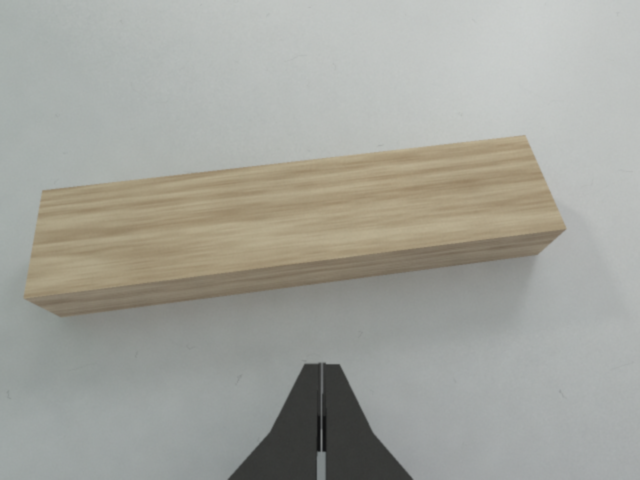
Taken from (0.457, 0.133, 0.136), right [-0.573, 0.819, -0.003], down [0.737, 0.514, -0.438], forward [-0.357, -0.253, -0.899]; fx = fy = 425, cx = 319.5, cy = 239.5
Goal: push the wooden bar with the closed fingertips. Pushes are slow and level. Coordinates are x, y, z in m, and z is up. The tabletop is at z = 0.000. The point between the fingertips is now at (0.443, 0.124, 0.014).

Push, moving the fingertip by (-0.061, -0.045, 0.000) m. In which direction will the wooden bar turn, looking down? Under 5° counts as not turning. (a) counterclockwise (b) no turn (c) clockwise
a
